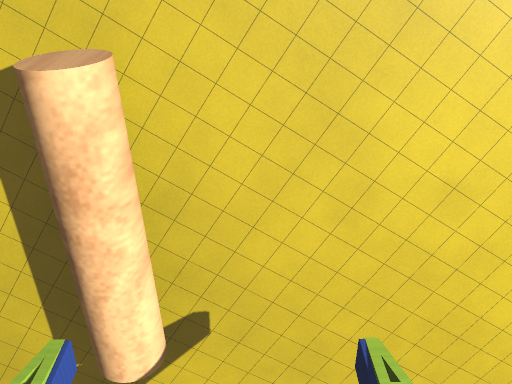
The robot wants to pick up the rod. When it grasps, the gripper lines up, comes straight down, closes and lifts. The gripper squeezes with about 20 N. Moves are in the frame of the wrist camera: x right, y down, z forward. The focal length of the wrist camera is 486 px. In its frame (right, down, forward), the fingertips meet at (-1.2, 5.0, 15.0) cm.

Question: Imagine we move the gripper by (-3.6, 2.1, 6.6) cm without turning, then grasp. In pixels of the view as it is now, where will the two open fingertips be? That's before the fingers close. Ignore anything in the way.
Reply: (48, 352) and (245, 351)

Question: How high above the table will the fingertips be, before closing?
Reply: 0.5 cm

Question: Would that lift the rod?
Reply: No.
